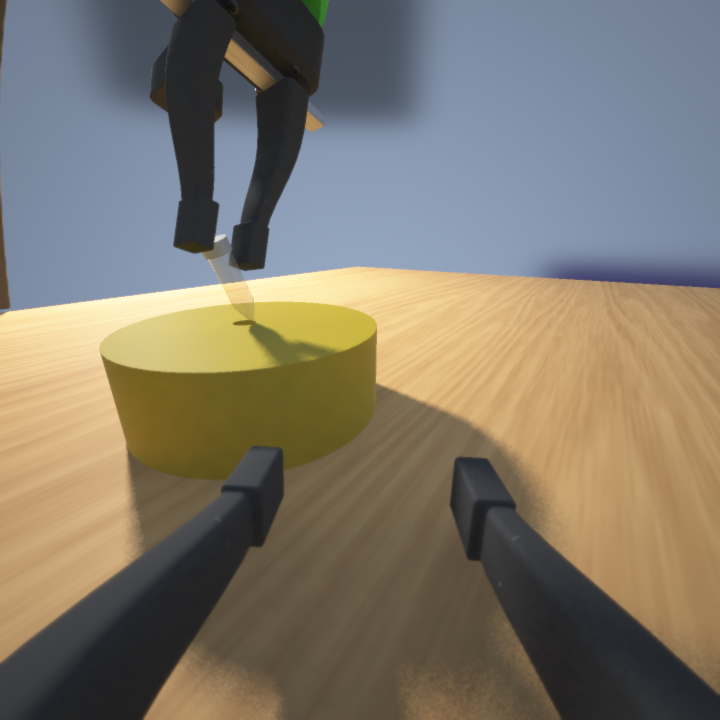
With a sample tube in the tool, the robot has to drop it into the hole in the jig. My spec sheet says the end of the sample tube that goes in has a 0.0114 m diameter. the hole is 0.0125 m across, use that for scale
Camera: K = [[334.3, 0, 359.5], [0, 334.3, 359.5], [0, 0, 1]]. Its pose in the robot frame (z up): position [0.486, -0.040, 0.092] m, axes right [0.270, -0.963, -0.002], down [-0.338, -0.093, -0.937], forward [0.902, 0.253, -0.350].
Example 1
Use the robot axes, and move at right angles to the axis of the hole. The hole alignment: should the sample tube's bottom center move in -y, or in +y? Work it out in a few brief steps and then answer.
Move right ≈ -4.1 mm, along [0.57, -0.82, 0.00]
Move away from the camera ≈ 0.6 mm, along [0.82, 0.57, 0.00]
y: -4.1 × -0.82 + 0.6 × 0.57 = 3.7 mm
Final answer: +y

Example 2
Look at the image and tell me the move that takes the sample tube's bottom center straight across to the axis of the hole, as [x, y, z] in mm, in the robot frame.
[-1.9, 3.7, 0.0]

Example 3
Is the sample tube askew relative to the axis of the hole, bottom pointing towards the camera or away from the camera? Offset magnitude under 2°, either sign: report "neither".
away

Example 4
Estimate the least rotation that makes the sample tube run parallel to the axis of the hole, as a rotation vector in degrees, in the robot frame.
[9, 20, 0]

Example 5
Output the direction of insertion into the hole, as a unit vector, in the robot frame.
[0.00, 0.00, -1.00]

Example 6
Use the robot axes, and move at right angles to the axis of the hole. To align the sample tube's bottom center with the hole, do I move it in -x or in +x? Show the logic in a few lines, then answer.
Move right ≈ -4.1 mm, along [0.57, -0.82, 0.00]
Move away from the camera ≈ 0.6 mm, along [0.82, 0.57, 0.00]
x: -4.1 × 0.57 + 0.6 × 0.82 = -1.8 mm
Final answer: -x
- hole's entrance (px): [244, 322]
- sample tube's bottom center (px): [252, 319]
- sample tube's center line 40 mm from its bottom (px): [216, 249]
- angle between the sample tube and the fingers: 43°
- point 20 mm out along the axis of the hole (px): [239, 285]
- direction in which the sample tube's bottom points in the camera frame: [0.23, 0.77, 0.59]
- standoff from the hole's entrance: 1.6 mm
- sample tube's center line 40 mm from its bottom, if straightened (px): [243, 242]
